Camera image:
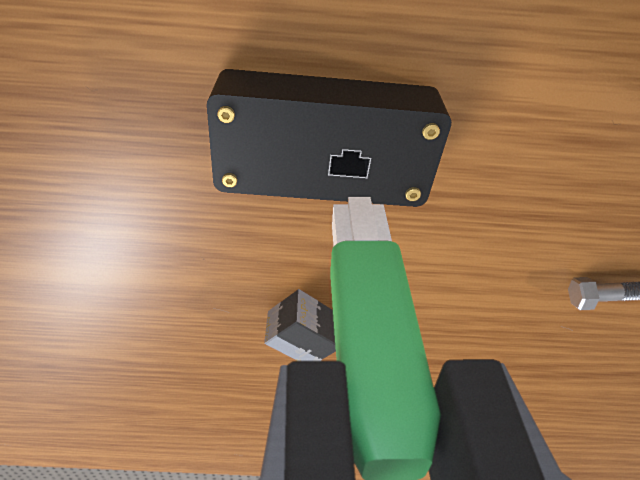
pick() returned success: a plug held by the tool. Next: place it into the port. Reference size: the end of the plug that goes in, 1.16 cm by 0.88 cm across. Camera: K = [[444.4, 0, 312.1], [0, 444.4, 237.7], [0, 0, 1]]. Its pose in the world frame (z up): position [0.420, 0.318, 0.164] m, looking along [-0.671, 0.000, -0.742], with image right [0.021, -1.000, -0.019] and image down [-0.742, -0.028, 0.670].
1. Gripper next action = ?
Swing the plug's rear end 2° left, pivoting on its tip. Turn it 3° clockwise, as seen from its rear end. Shift the plug 0.10 cm left and 0.98 cm away from the camera. Then slide it straight in.
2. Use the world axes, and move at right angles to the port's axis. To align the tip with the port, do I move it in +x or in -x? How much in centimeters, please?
-x, 0.99 cm
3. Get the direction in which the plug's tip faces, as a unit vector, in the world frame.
[0.00, 0.04, -1.00]
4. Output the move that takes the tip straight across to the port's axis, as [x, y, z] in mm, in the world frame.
[-9.9, -0.4, 0.0]
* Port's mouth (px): (349, 166)
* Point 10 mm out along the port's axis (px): (350, 185)
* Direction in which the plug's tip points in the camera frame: [-0.02, -0.67, 0.74]
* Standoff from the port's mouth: 3.59 cm
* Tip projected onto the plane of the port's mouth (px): (350, 138)
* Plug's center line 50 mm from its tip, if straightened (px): (375, 422)
